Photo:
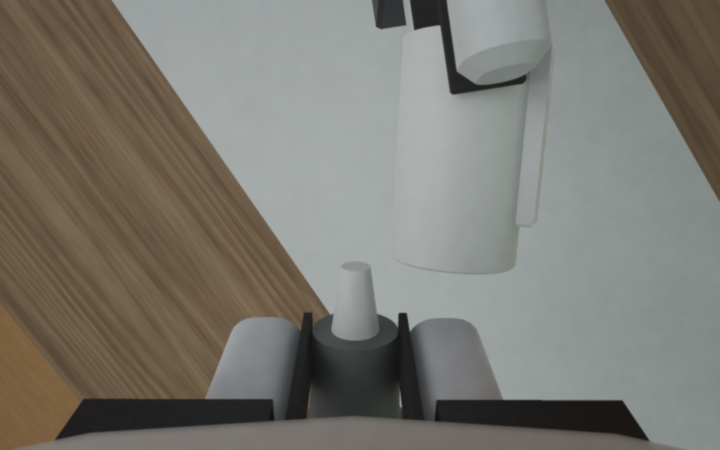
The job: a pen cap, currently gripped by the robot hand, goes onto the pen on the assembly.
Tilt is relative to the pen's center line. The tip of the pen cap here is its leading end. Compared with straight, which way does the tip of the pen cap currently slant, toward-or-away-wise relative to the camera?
Toward the camera
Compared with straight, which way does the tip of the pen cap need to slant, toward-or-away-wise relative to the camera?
Away from the camera
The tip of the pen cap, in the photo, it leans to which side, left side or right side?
left
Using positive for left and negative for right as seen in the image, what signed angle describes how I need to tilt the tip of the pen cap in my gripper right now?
-2°
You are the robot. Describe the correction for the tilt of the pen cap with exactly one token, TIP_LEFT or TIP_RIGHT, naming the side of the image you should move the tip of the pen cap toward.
TIP_RIGHT
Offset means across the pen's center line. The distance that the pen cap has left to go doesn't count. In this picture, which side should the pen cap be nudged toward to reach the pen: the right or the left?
It should be nudged toward the left.
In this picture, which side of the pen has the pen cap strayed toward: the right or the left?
It has strayed toward the right.
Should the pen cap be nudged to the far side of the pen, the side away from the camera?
No
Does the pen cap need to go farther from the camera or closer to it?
Closer to the camera, by 2 mm.
